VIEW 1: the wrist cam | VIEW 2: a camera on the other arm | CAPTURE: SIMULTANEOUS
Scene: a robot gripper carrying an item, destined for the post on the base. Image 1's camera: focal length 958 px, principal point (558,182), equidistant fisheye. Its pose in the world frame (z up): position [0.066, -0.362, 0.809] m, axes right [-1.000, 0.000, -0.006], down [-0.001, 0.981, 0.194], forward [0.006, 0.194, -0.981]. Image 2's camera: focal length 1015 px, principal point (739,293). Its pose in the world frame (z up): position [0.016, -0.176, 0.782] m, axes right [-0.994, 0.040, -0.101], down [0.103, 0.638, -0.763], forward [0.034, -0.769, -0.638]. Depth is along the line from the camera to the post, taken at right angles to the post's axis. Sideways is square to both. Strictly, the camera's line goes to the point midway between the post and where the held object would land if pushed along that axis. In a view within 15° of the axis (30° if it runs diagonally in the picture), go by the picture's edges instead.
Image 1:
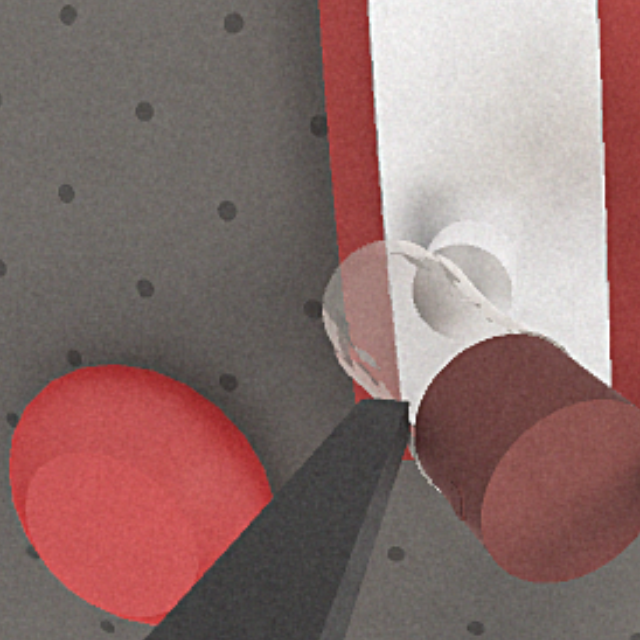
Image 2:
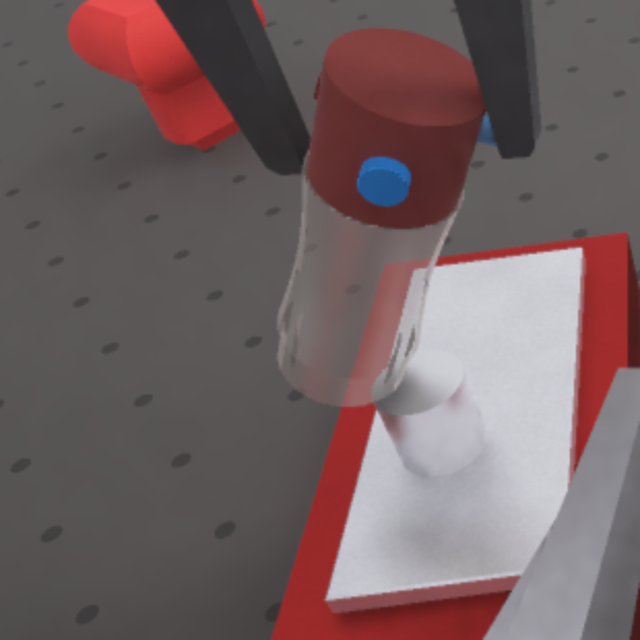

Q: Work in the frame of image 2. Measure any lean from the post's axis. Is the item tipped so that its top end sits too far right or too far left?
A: right
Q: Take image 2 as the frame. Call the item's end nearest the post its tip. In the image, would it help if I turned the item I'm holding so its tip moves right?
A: Yes
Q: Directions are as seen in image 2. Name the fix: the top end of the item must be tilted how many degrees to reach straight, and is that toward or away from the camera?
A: 17 degrees away from the camera
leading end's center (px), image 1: (386,303)
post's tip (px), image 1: (462,292)
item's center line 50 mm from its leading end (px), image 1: (523,442)
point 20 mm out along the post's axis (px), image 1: (448,334)
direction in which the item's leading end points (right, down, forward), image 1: [-0.47, -0.22, 0.85]
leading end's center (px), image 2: (343,359)
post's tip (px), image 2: (417,381)
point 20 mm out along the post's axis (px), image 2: (382,299)
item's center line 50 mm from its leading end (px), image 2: (393,146)
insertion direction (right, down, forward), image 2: [0.10, 0.76, 0.64]
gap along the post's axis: 7.0 mm
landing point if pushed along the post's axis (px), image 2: (356,386)
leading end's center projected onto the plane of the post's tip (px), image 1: (394,290)
